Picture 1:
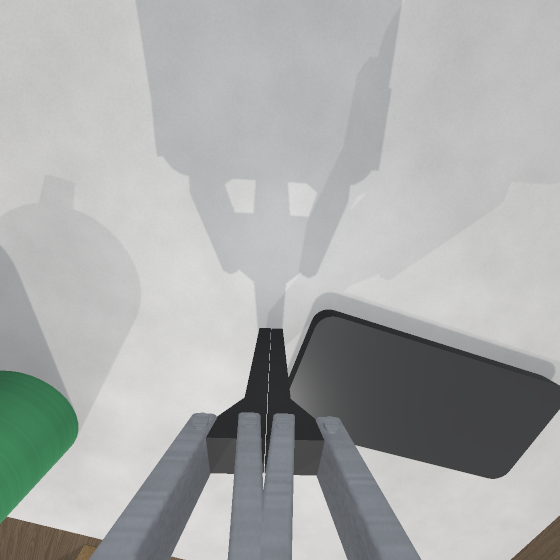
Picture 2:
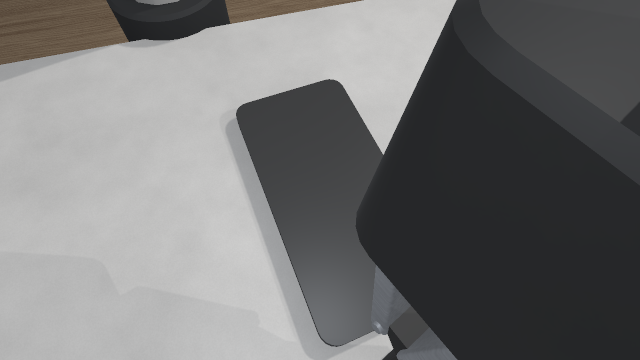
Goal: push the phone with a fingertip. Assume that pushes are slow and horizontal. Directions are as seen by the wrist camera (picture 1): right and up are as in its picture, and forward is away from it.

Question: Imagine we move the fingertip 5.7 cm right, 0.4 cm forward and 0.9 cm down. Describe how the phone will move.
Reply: It slides, and turns clockwise by about 5° (seen from above).

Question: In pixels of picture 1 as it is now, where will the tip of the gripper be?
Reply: [370, 356]

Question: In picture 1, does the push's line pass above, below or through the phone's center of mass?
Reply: Above it
